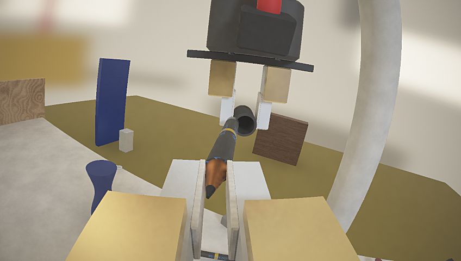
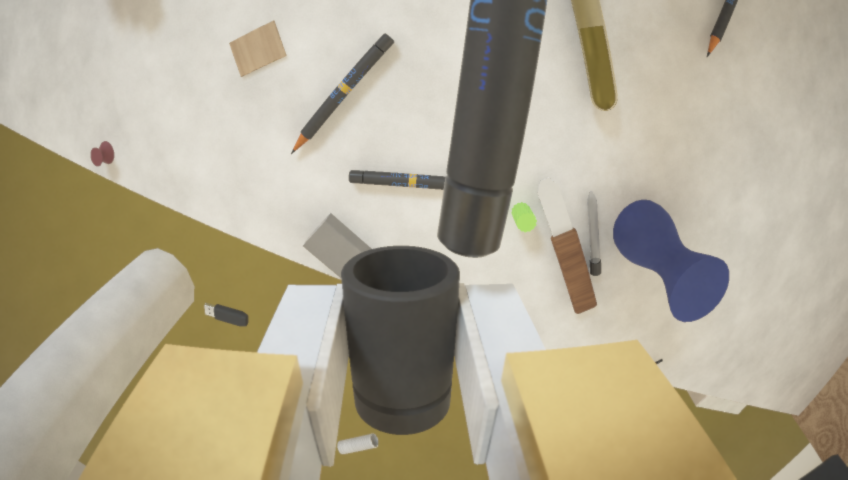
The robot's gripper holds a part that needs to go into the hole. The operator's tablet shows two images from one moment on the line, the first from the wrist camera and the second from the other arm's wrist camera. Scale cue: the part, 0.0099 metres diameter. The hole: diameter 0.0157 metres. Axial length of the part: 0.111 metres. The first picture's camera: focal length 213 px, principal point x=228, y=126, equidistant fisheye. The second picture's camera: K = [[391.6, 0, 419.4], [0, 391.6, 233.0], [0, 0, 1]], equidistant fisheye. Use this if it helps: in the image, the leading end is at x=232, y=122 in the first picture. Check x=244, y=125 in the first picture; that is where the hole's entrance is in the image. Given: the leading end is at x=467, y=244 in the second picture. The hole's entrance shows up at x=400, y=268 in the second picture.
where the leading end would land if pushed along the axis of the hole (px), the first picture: x=232, y=120
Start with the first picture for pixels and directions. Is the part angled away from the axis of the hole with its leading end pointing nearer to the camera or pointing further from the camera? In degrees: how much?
further, 8°
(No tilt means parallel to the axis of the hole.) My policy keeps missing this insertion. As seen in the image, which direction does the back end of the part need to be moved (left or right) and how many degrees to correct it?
Right, 3 degrees
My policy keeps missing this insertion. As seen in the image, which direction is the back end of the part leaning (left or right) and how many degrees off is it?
Left, 3 degrees
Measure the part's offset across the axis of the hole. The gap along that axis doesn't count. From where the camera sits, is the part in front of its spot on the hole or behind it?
in front
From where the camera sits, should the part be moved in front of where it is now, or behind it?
behind
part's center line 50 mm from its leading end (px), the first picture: x=226, y=139
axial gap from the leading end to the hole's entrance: 0.0053 m
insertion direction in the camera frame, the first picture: [0.00, -0.31, 0.95]
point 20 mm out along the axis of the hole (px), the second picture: x=400, y=146
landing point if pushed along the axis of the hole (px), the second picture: x=465, y=274
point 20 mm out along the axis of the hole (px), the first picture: x=247, y=133
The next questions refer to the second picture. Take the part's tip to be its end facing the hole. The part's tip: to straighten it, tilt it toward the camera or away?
Toward, by 6°.
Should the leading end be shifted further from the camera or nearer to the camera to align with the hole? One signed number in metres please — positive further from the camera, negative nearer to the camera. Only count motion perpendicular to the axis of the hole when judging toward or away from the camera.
+0.0017
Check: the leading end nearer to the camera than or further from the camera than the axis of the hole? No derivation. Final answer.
nearer
